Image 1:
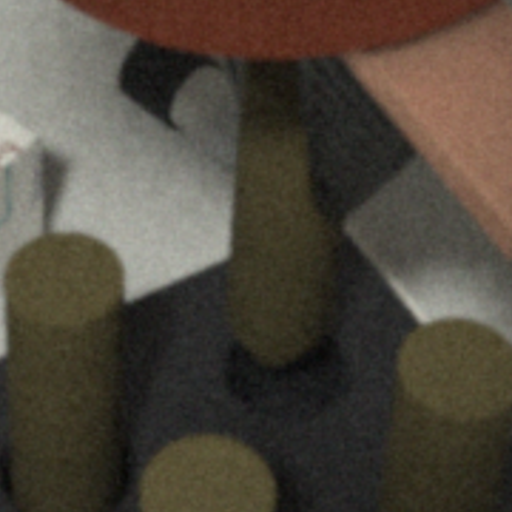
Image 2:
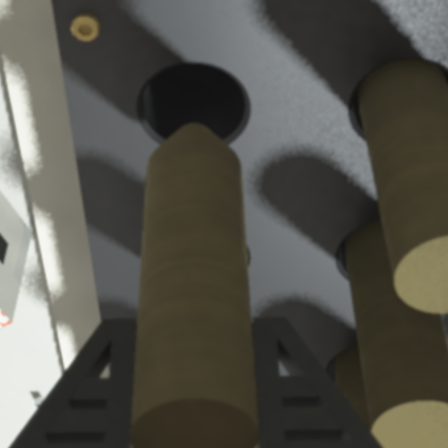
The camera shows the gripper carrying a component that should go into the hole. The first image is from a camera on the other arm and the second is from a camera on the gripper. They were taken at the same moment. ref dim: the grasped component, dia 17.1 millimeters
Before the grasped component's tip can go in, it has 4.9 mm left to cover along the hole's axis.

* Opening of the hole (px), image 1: (286, 363)
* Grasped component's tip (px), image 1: (274, 350)
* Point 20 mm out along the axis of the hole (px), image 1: (293, 282)
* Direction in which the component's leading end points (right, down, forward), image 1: [-0.06, 0.78, 0.62]
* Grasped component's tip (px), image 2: (194, 136)
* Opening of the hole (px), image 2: (193, 109)
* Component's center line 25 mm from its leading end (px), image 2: (194, 229)
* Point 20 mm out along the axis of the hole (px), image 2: (191, 178)
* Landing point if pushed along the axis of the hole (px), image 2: (194, 121)
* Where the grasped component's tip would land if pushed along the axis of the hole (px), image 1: (272, 370)

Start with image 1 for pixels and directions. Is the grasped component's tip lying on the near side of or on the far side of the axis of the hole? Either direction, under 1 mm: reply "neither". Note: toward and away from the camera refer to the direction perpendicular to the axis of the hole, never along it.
Near side

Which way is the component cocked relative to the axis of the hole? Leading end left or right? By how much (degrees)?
Left, 0.7°

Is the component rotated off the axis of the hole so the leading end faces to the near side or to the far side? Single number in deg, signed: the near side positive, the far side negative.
-0.9
